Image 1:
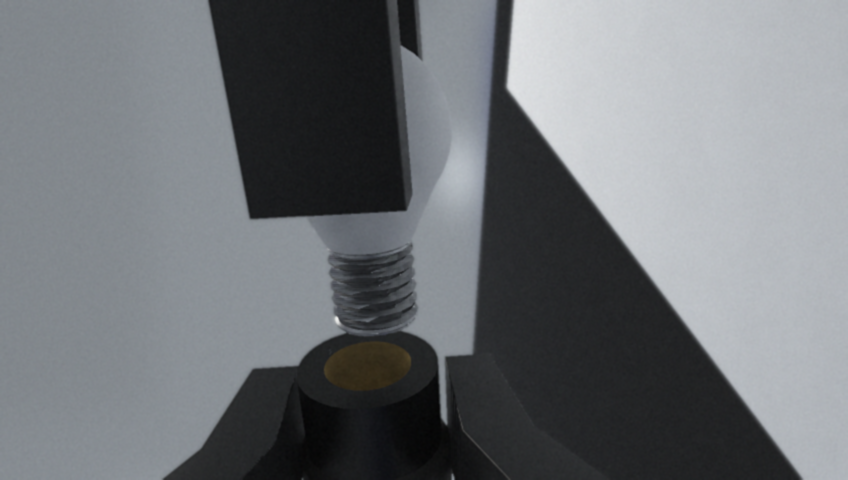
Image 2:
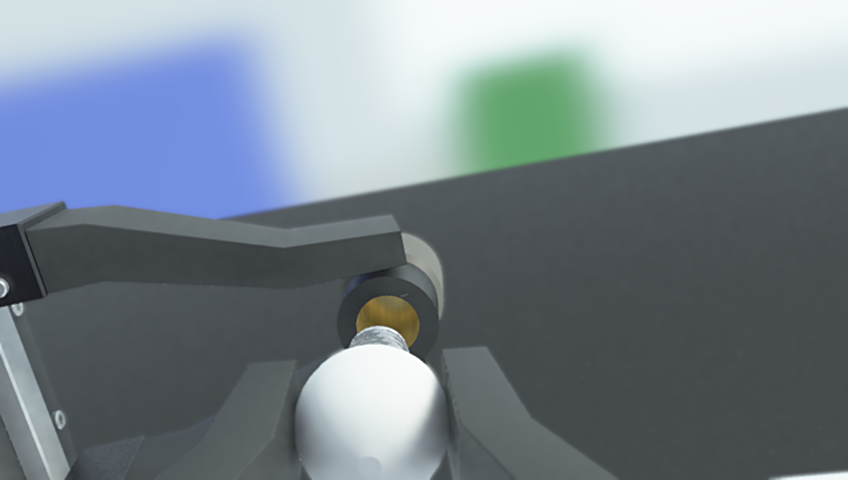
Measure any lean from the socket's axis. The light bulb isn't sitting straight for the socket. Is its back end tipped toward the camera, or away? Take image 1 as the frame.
Away

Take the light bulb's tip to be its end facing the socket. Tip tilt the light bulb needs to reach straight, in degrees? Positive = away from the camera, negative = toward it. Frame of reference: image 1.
+3°

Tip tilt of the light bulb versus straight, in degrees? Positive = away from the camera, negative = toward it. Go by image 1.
-3°

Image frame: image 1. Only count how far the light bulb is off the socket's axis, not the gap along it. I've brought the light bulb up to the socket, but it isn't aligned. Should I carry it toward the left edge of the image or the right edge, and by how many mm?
The left edge, 2 mm

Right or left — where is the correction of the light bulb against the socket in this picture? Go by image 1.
Left

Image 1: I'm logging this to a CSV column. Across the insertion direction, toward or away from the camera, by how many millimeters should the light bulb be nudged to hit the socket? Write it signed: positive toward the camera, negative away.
-2

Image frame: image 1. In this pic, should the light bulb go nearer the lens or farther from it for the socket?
Farther
